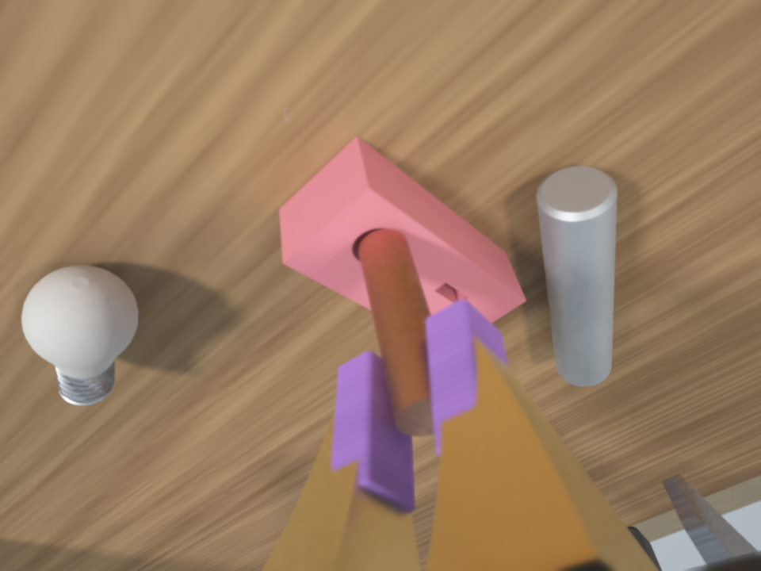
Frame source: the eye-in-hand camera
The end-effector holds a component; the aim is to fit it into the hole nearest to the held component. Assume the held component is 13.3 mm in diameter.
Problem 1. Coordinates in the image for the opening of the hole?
(377, 246)

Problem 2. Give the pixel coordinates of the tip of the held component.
(383, 249)

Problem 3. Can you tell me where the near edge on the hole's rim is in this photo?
(373, 229)

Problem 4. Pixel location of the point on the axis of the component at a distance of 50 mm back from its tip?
(425, 404)

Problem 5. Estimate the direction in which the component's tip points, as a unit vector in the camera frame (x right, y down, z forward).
[-0.17, -0.67, 0.72]

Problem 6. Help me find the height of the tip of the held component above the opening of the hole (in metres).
0.0021 m

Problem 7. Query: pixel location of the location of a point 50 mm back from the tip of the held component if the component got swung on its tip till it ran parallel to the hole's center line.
(422, 417)

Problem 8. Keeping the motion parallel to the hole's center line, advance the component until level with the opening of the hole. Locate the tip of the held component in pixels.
(382, 243)

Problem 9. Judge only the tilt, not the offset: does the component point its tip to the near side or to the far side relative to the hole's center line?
Far side

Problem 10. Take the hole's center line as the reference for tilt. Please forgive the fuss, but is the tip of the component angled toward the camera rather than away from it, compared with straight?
No

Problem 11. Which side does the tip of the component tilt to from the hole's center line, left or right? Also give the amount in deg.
Left, 1°

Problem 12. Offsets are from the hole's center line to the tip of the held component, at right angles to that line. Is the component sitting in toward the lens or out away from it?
in

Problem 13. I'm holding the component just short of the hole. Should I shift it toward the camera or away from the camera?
I should shift it away from the camera.
